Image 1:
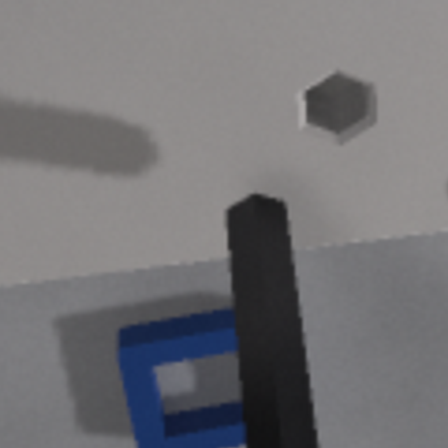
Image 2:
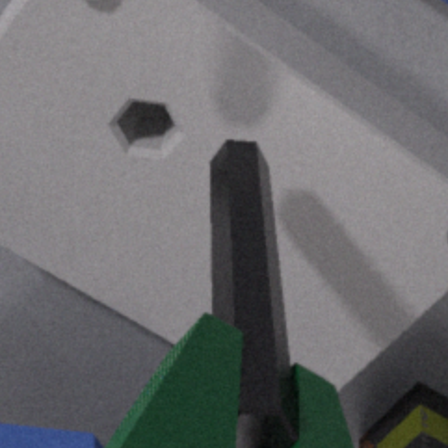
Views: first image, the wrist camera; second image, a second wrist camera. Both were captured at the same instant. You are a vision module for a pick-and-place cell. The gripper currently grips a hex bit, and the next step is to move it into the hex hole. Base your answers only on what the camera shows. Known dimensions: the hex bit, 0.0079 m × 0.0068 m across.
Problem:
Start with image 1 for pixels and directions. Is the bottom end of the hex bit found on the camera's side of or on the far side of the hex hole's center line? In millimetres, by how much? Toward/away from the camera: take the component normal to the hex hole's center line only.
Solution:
7.1 mm to the far side
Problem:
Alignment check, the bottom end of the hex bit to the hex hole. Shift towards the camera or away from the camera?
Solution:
towards
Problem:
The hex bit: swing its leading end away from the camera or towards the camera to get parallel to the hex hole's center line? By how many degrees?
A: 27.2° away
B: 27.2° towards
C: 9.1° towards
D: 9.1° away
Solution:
D
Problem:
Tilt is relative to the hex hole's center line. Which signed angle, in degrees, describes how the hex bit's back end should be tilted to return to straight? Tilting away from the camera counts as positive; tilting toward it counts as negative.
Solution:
-9.1°
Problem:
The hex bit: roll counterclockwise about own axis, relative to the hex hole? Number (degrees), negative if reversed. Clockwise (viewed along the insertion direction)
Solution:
1.3
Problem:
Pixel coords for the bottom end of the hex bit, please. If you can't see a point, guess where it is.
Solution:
[256, 215]
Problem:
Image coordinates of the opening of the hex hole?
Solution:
[337, 108]
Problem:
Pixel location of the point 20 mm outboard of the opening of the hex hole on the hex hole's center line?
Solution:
[359, 210]
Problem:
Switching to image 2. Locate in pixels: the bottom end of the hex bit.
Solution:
[239, 162]
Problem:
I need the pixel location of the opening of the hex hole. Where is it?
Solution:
[146, 129]
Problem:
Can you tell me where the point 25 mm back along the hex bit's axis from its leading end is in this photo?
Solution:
[245, 254]
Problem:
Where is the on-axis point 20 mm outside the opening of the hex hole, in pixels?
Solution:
[126, 212]
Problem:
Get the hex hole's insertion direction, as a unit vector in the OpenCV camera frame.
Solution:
[0.00, -0.63, 0.78]
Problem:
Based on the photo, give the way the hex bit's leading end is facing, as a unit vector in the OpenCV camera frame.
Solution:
[-0.10, -0.52, 0.85]
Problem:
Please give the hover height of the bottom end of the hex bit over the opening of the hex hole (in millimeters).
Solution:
7.7
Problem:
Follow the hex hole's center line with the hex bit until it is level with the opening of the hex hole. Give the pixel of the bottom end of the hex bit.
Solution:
[243, 132]
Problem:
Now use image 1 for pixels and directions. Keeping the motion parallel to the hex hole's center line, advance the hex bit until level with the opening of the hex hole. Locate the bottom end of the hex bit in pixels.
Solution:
[252, 175]
